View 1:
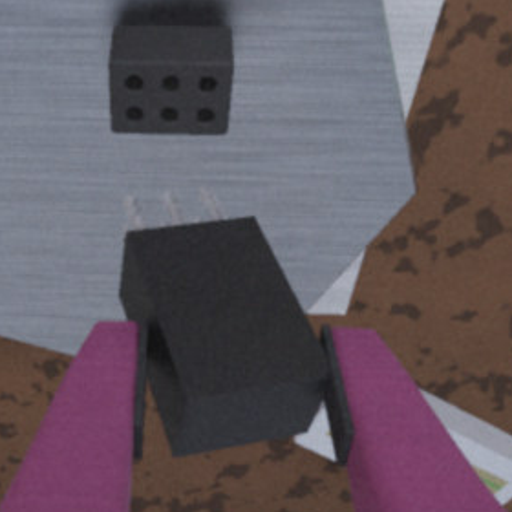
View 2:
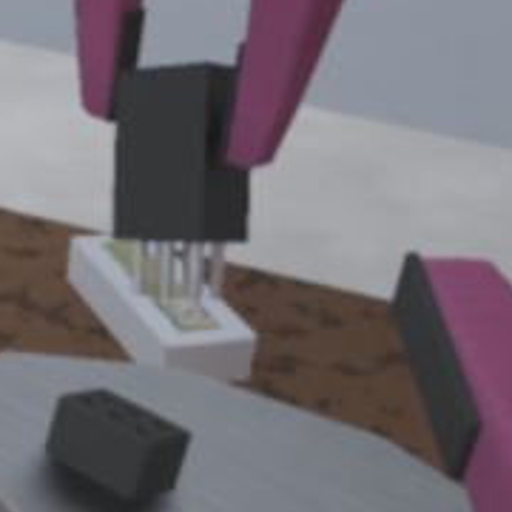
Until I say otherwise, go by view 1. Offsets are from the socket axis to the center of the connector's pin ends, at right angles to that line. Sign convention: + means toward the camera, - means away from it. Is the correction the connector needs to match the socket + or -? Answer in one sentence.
The correction is +.
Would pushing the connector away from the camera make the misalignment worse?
Yes
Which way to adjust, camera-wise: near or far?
Near.
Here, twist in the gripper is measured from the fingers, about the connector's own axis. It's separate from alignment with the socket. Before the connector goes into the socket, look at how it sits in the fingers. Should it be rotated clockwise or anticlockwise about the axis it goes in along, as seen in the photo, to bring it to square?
It should be rotated anticlockwise.
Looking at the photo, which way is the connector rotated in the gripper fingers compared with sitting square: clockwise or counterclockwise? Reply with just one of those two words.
clockwise
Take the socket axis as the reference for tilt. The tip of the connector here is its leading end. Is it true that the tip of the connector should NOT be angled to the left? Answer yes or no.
yes
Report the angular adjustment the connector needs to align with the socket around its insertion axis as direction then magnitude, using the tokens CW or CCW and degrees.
CCW 6
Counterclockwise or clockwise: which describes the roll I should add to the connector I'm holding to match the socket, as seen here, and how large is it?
Counterclockwise, 6°.
